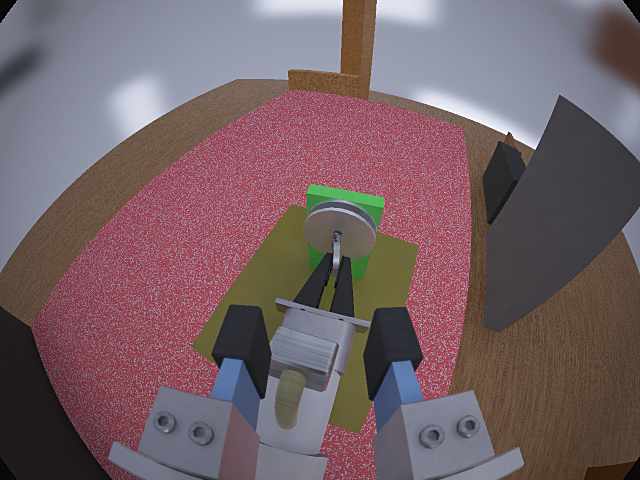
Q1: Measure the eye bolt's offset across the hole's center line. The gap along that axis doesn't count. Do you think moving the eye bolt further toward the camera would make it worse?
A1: Yes

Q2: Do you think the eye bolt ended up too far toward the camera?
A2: Yes

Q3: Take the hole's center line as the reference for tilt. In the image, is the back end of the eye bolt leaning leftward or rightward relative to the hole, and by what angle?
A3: Rightward, 11°

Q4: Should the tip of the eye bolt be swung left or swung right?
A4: It should be swung right.

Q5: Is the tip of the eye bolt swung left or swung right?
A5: It's swung left.
